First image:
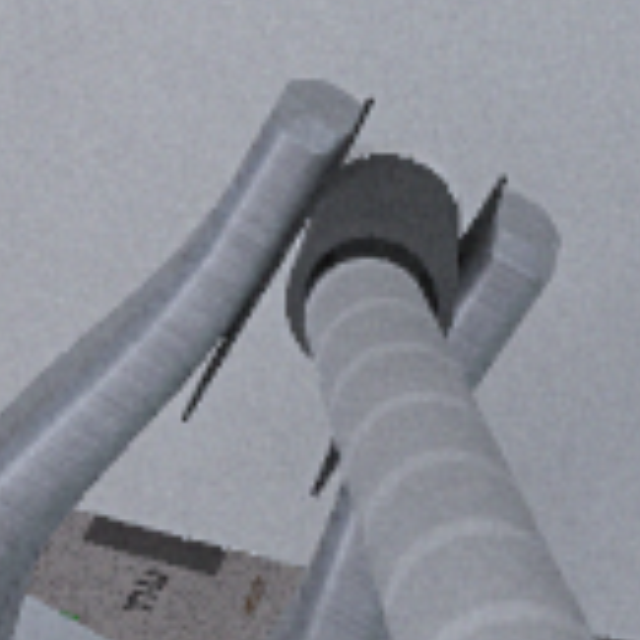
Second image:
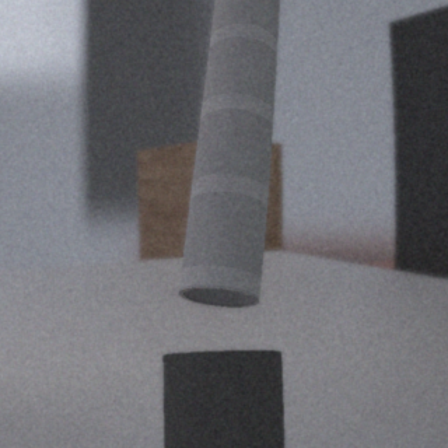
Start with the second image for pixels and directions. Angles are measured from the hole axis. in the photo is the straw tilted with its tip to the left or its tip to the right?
left
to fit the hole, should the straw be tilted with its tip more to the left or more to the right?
right
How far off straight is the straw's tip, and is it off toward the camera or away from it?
5°, toward the camera
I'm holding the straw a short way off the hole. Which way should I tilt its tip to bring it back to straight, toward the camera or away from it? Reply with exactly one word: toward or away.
away
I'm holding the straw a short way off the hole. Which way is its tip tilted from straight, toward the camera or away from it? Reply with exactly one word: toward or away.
toward
